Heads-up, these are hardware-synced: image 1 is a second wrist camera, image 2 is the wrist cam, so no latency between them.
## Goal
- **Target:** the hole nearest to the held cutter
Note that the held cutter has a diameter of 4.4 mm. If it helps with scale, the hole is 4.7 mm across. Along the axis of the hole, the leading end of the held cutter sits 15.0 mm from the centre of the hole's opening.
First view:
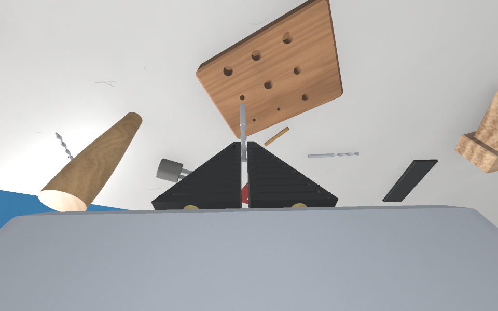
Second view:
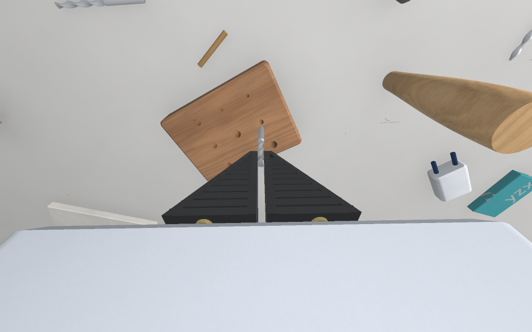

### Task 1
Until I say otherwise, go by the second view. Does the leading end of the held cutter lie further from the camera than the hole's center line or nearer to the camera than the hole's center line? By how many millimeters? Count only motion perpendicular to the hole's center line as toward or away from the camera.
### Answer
0.0 mm
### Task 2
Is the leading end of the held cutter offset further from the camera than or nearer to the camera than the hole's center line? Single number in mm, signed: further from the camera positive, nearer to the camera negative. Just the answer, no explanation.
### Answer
0.0
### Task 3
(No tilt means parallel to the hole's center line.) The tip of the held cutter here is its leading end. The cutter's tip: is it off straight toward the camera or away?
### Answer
Away, by 4.7°.
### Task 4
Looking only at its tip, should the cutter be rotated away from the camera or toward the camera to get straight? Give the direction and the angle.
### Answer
Toward the camera, 4.7°
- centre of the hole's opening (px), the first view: (242, 97)
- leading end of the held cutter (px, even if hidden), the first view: (242, 105)
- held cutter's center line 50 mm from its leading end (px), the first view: (243, 144)
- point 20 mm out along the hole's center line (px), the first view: (242, 107)
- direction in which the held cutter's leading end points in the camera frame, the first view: [-0.03, -0.72, 0.69]
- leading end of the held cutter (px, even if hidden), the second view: (261, 128)
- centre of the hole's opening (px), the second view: (261, 122)
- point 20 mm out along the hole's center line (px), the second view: (261, 131)
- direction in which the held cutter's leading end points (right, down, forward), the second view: [0.00, -0.49, 0.87]
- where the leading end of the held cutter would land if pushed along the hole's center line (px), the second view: (261, 122)
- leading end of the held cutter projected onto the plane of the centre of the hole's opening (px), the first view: (242, 97)
